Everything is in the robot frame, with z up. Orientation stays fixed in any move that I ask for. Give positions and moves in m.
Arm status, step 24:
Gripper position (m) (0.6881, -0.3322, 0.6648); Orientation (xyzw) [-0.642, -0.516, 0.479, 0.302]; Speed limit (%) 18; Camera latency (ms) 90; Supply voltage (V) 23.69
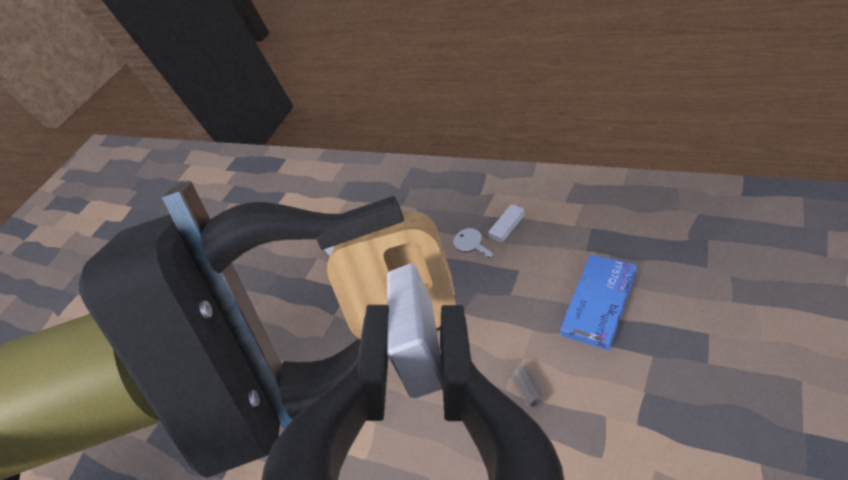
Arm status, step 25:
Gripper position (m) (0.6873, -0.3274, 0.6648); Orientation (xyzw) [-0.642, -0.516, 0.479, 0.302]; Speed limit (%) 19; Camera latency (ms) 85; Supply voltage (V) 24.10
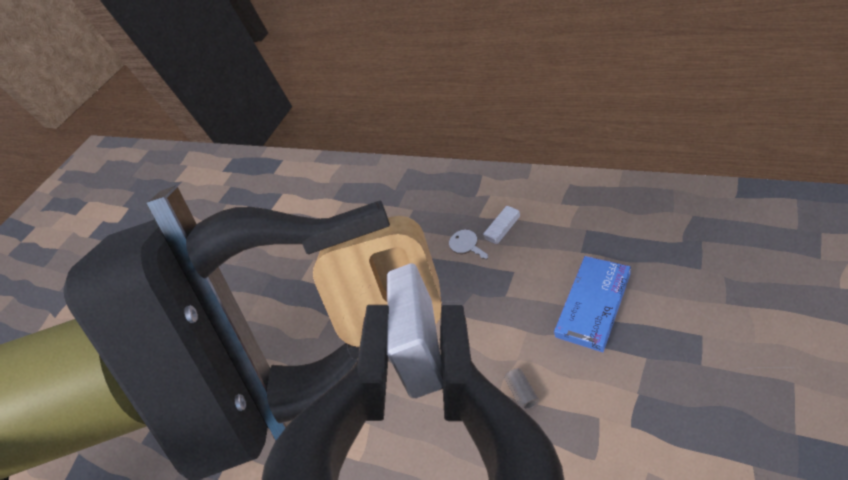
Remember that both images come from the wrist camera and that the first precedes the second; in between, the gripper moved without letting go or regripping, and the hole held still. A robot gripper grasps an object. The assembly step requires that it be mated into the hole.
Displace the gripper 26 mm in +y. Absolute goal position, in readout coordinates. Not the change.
(0.6873, -0.3014, 0.6648)
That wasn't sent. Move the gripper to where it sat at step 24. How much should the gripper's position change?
(0.0008, -0.0048, 0.0000)
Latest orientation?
[-0.642, -0.516, 0.479, 0.302]
